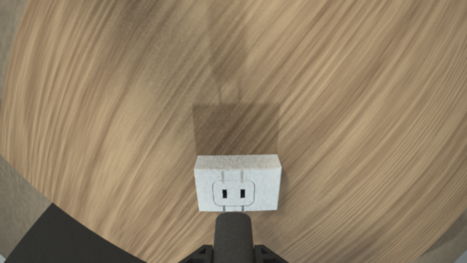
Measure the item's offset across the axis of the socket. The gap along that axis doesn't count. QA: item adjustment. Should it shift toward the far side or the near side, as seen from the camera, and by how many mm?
Near side, 6 mm
